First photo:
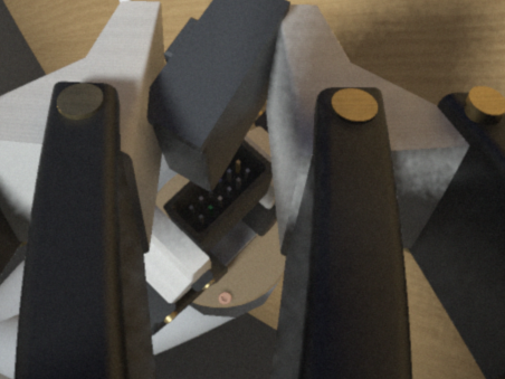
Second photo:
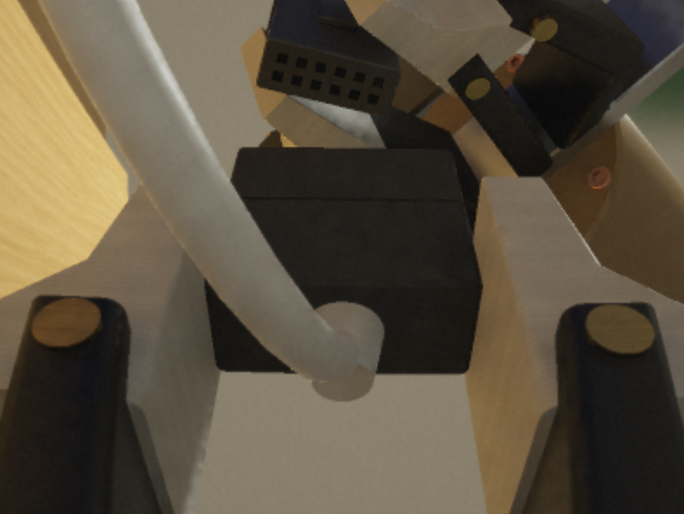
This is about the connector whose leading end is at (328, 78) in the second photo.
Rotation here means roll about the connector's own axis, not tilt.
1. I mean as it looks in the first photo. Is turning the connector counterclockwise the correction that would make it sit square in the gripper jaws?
yes
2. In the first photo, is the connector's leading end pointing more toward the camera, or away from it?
away
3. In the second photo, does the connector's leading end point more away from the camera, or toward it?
toward
